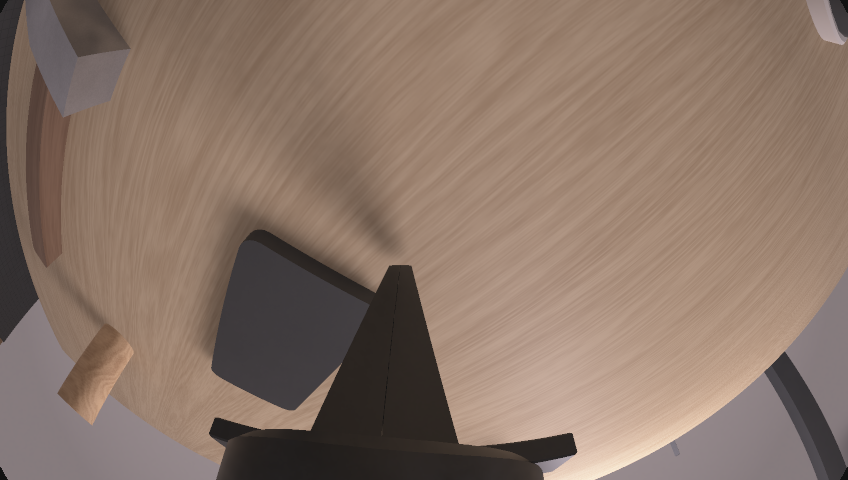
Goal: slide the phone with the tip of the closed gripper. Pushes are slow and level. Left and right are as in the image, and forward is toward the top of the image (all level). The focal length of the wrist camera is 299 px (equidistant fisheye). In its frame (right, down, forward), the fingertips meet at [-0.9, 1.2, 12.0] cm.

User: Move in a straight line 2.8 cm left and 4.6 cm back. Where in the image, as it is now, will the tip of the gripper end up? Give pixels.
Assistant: [350, 339]

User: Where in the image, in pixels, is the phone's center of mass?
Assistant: [274, 348]

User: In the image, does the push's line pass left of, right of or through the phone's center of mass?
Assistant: Right of it

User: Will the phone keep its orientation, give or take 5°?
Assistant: No.

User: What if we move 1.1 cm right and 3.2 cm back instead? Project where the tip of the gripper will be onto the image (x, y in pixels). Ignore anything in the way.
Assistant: [426, 323]

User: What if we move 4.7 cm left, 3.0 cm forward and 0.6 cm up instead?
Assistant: [269, 211]

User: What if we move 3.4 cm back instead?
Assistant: [404, 325]
